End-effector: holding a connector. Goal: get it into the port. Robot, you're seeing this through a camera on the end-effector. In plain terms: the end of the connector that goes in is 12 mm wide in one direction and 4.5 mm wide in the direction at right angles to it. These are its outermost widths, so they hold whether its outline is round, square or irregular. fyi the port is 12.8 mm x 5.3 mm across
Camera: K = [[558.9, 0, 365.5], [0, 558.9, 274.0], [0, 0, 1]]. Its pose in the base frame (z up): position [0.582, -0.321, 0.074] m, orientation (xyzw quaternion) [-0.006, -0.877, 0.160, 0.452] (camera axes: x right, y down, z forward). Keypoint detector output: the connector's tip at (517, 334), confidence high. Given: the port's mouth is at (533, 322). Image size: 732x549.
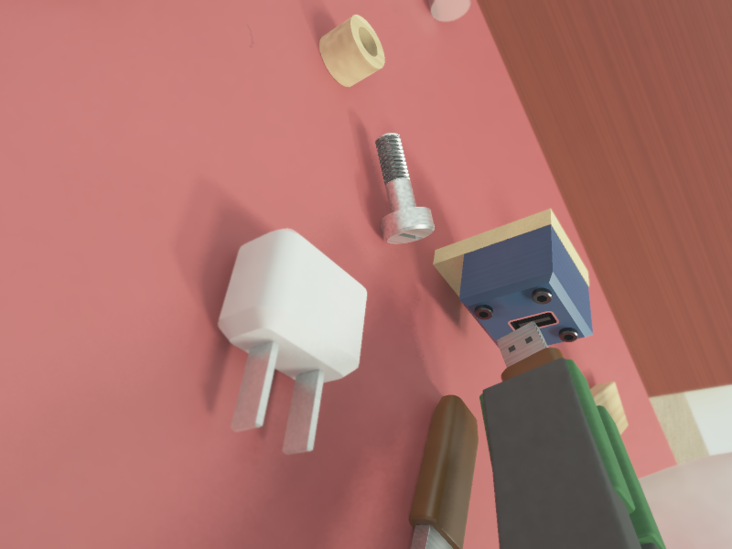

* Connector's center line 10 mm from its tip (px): (528, 359)
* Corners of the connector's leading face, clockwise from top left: (495, 340), (532, 320), (539, 328), (502, 348)
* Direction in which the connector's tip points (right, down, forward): [-0.10, -0.62, 0.78]
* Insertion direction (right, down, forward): [0.19, -0.72, 0.66]
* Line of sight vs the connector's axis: 48.6°
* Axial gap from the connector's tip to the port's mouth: 6.7 mm
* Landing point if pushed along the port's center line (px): (517, 316)
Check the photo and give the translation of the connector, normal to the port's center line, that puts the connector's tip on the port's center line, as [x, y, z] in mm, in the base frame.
[-3.5, 2.3, 2.9]
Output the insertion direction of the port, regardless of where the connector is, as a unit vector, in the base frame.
[-0.55, -0.84, 0.00]
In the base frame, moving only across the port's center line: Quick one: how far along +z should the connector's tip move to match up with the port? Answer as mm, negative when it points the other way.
+2.9
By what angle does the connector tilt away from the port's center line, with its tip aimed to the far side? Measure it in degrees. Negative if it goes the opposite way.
+5.8
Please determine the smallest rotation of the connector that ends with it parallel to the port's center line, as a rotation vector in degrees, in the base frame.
[-16, 10, -2]
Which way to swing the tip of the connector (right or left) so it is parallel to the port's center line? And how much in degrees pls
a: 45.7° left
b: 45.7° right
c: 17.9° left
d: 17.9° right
d
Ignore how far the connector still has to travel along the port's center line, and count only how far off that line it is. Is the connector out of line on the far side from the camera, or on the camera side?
On the camera side, 2.6 mm.
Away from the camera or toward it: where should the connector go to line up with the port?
Away from it
